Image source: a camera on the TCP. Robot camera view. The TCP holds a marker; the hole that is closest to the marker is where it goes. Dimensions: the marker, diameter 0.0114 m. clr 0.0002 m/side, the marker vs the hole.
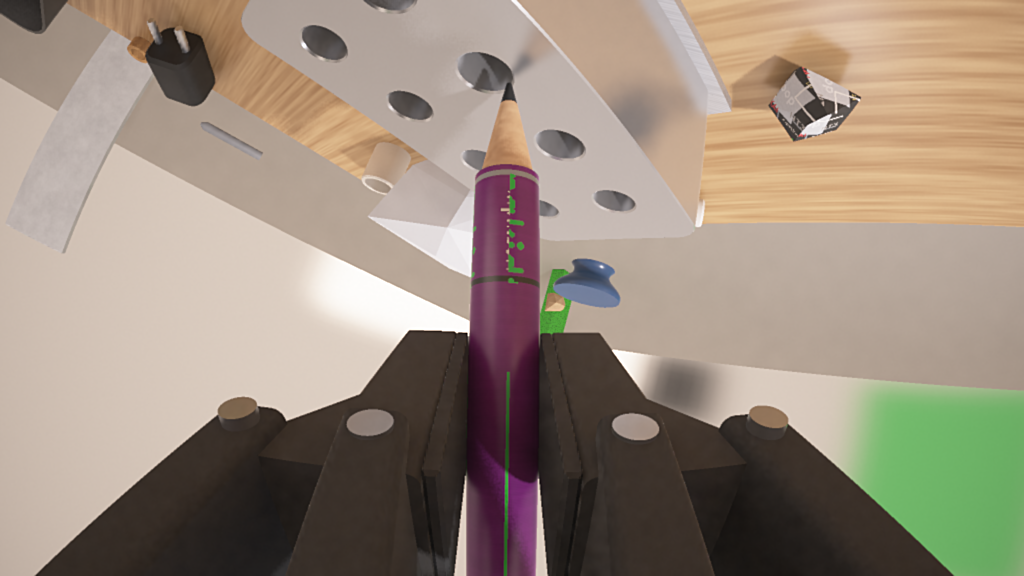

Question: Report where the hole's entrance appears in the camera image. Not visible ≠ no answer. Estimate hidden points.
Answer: (484, 73)
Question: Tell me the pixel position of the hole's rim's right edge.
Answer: (511, 84)
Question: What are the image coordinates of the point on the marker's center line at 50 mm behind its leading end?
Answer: (504, 340)
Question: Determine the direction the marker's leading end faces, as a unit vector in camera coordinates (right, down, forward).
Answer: [0.01, -0.97, 0.23]
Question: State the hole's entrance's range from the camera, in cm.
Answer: 9.4 cm
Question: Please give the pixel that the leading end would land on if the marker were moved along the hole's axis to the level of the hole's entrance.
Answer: (511, 79)
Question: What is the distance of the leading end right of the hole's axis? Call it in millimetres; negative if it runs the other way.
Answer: 5.5
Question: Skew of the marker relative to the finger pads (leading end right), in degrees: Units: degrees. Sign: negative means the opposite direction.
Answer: 0
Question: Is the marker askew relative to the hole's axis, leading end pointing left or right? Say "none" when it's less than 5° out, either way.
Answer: left
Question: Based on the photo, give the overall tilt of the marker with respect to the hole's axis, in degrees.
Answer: 15°
